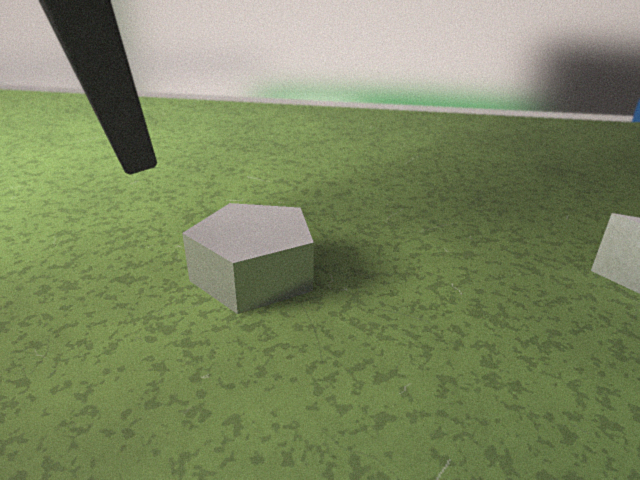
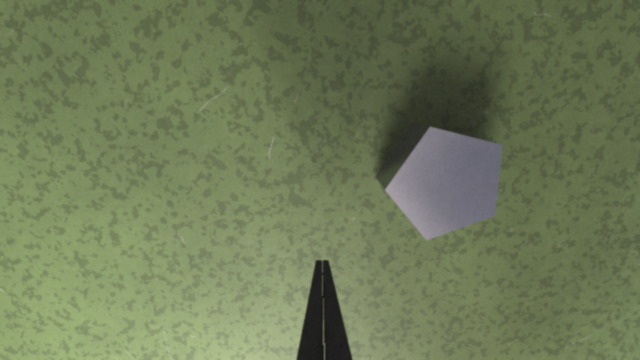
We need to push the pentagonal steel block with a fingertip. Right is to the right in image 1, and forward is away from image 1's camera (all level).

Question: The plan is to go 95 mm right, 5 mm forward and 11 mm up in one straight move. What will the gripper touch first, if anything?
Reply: Nothing
